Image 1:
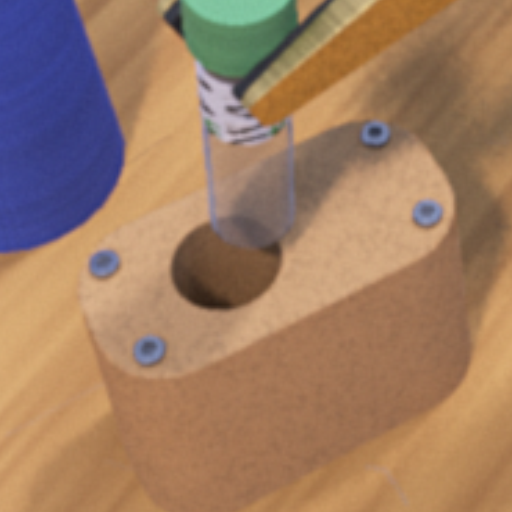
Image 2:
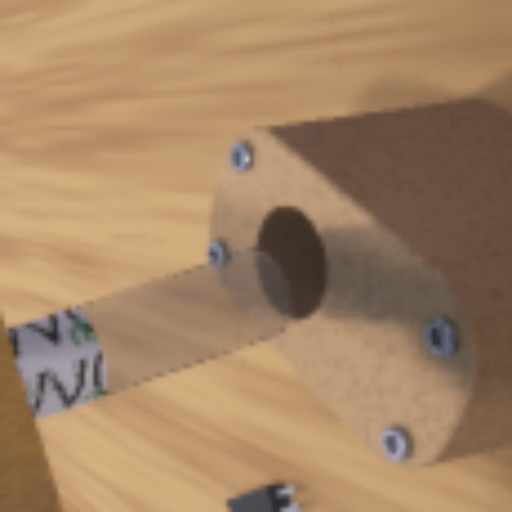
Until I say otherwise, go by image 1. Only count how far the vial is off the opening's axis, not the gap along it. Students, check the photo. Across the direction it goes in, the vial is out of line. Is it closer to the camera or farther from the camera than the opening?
Farther

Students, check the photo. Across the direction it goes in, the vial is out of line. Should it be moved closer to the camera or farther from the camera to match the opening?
Closer

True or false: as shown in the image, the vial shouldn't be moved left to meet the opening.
False

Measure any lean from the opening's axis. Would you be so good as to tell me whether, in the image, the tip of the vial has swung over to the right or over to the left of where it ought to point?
It has swung 4.5° over to the left.

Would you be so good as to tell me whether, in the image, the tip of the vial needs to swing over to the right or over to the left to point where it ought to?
It needs to swing 4.5° over to the right.

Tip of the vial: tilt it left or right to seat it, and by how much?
Right by 4.5°

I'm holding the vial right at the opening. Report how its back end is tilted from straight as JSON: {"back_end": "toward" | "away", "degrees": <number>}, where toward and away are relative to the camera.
{"back_end": "toward", "degrees": 6.6}

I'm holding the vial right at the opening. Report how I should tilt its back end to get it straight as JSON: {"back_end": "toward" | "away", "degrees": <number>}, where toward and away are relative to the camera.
{"back_end": "away", "degrees": 6.6}

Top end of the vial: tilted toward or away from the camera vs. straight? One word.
toward
